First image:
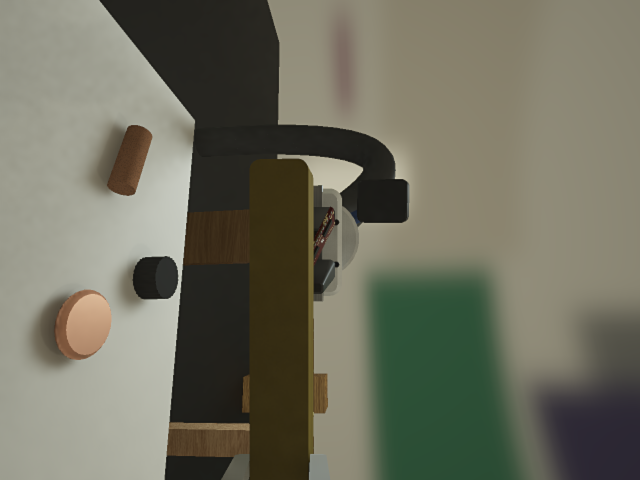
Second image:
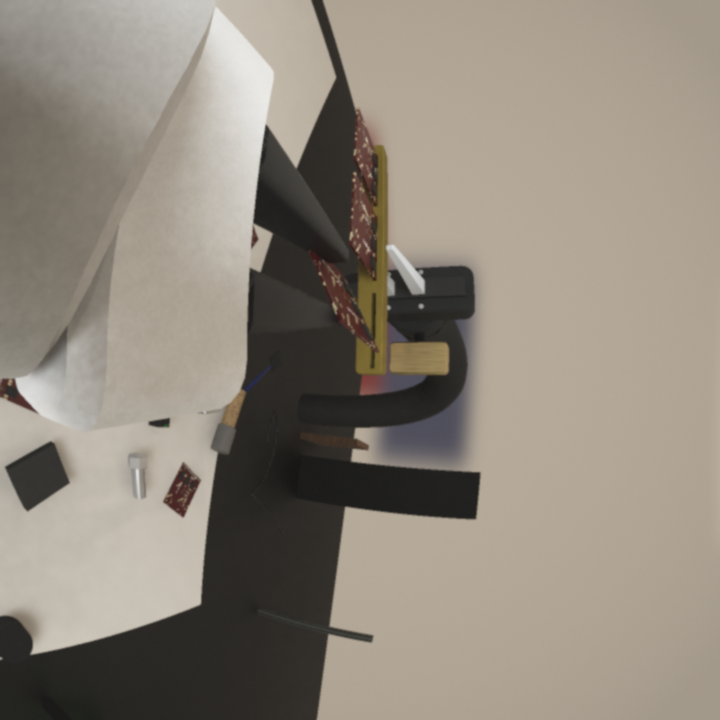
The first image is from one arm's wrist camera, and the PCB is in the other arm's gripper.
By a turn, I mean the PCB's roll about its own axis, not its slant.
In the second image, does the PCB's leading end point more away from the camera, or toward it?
away
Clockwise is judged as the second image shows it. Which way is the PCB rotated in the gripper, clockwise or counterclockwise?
counterclockwise
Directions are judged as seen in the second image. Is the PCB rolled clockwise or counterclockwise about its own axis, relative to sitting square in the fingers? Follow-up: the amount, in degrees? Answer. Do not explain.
27° counterclockwise
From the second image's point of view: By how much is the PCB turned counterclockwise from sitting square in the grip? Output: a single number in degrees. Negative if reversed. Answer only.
27
